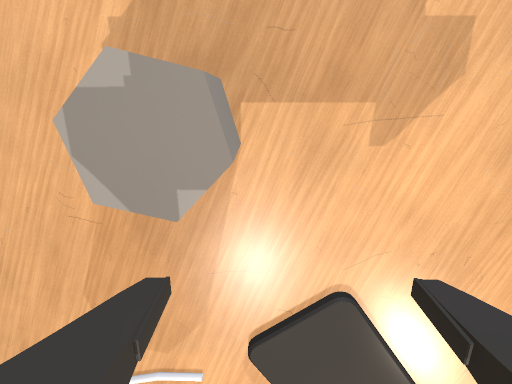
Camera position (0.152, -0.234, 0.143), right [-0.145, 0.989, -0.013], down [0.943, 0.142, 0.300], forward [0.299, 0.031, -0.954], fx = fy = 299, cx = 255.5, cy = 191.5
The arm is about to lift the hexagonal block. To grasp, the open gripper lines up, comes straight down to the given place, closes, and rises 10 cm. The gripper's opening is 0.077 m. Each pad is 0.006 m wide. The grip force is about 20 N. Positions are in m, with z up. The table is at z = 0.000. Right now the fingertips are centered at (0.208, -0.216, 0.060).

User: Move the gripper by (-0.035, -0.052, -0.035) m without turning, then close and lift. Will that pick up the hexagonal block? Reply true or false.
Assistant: true
